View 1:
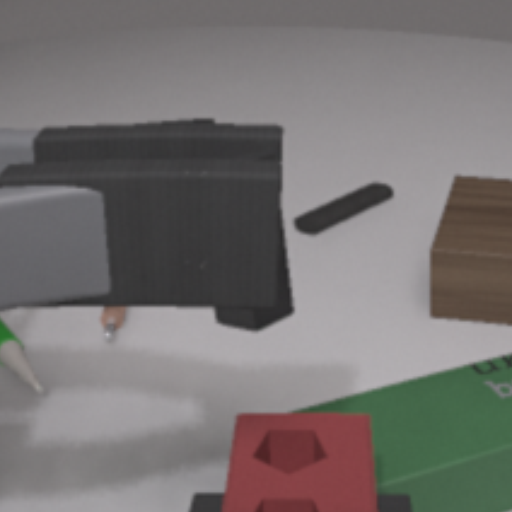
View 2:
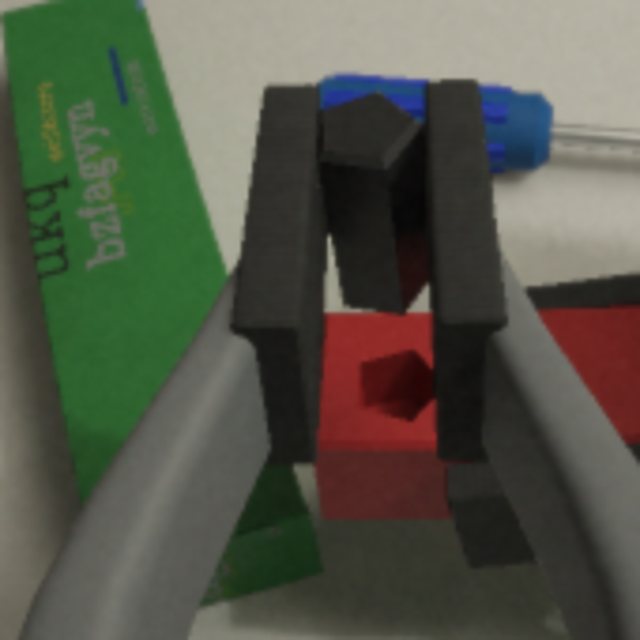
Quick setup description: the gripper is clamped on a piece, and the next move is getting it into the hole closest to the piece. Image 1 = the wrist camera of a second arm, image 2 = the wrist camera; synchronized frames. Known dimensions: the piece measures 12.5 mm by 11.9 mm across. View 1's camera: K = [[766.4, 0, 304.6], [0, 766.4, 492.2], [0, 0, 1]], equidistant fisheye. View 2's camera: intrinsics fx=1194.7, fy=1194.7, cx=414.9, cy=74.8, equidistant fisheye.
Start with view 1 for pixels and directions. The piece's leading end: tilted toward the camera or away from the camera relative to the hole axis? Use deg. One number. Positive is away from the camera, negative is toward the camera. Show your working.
Leading end at (255, 316)
20 mm back along its center line: (238, 199)
If it were straight, that would be at (249, 199)
The difference has a component of 1.4 px away from the camera
At about 2.27 px/mm, that's 1.4 / 2.27 = 0.6 mm
Its rear end leans asin(0.6 / 20) = 2° that way, so its leading end points toward the camera
Answer: -2
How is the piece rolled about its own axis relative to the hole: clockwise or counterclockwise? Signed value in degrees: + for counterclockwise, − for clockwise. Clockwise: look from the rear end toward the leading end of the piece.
5
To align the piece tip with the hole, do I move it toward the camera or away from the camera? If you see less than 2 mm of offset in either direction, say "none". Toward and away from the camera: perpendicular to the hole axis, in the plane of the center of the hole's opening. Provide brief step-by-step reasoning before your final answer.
View 1: leading end at (255, 316), hole at (290, 449)
View 2: leading end at (384, 282), hole at (397, 384)
Let g be the gap along the axis, d the offset away from view 1's camera, and s the offset to the right in view 1
s ≈ -4.8 mm
In view 1 it looks 21.4 mm out along the axis: 0.78 g + 0.63 d + 0.01 s = 21.4
In view 2 it looks -0.6 mm across the axis (right is positive): -1.0 d + 0.01 s = -0.6
Solving: g = 27.1 mm, d = 0.6 mm
Answer: none
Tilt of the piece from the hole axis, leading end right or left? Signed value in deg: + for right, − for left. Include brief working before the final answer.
Leading end at (255, 316)
20 mm back along its center line: (238, 199)
If it were straight, that would be at (249, 199)
The difference has a component of 11.8 px left
At about 6.78 px/mm, that's 11.8 / 6.78 = 1.7 mm
Its rear end leans asin(1.7 / 20) = 5° that way, so its leading end points right
Answer: 5
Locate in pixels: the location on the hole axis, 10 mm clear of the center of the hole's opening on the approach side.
(288, 404)
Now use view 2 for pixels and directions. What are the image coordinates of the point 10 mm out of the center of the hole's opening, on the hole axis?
(394, 340)
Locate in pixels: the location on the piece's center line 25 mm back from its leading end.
(365, 143)
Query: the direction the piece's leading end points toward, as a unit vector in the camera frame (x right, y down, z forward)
[0.06, 0.74, 0.67]
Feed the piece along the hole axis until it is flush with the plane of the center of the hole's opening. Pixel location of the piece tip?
(395, 411)
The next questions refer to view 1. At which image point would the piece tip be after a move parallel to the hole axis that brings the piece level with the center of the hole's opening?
(263, 448)
